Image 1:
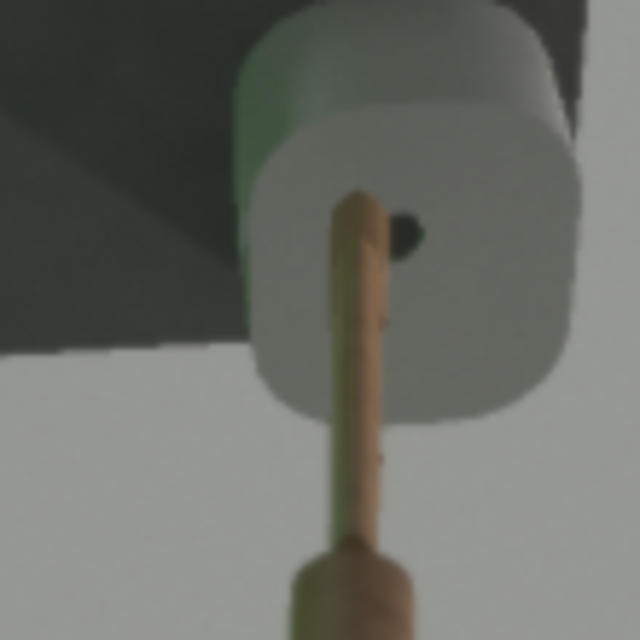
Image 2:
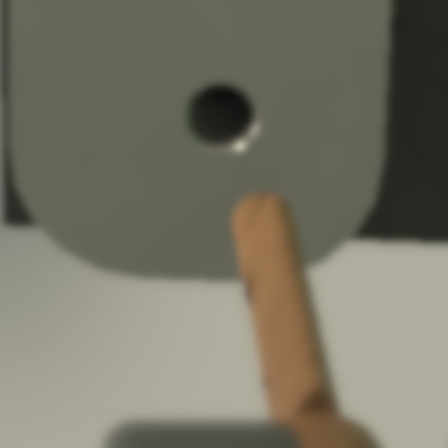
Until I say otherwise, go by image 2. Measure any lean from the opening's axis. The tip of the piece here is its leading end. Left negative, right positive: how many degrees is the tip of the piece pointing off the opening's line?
-6°

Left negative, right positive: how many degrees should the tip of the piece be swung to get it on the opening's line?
6°

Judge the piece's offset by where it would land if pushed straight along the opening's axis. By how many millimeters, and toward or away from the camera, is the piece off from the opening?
4.9 mm away from the camera.

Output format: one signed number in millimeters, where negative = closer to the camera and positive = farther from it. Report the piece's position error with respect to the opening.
4.9

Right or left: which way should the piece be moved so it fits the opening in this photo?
left

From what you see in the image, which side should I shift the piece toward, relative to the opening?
The left
